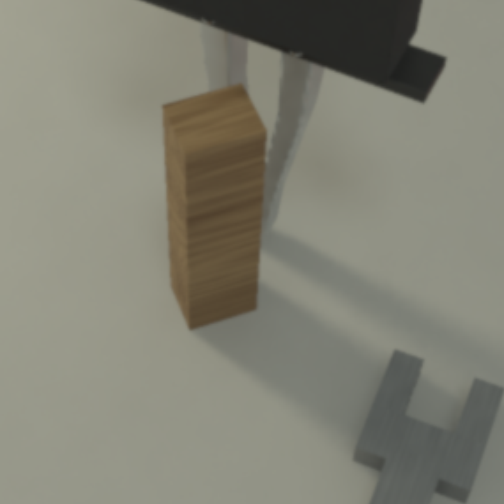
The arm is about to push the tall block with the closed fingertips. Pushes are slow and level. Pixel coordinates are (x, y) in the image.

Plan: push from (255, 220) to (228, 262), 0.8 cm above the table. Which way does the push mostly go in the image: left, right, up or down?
down

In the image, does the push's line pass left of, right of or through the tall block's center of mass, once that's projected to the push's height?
Through it

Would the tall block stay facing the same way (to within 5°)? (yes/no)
yes
